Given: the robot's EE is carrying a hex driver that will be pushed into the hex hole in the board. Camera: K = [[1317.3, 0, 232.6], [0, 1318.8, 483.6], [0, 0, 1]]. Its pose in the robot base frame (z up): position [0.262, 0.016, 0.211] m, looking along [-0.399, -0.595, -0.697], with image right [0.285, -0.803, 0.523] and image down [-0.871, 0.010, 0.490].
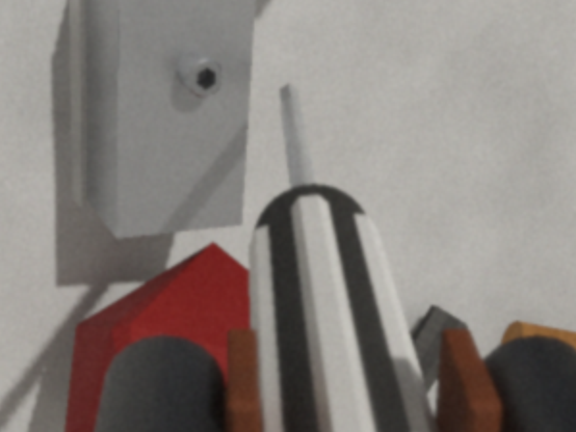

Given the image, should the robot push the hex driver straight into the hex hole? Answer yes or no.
No. Swing the hex driver's back end 22° to the right and 5° toward the bottom of the picture, pivoting on its tip. Turn it 2° clockwise, as seen from its back end. Move the hex driver 14.2 mm to the left and 3.9 mm toward the top of the picture. Then slide it straight in.
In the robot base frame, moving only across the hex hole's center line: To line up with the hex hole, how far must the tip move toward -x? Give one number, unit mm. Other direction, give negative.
1.0
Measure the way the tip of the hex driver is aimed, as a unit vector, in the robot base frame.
[0.08, -0.52, -0.85]
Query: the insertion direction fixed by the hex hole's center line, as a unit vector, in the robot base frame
[0.05, -0.16, -0.99]
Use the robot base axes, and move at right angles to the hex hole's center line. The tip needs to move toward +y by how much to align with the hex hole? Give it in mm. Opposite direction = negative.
14.5
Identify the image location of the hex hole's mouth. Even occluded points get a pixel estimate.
[206, 78]
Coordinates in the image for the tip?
[288, 93]
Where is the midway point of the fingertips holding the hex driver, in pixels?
[344, 429]
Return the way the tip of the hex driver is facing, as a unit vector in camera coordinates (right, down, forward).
[0.00, -0.49, 0.87]
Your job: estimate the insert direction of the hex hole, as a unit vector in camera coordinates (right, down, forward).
[-0.37, -0.53, 0.77]
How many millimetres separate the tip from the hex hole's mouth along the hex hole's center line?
0.7 mm
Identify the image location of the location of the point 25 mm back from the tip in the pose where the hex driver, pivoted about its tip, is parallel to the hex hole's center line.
[355, 143]
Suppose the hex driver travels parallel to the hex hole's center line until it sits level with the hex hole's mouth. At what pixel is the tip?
[286, 92]
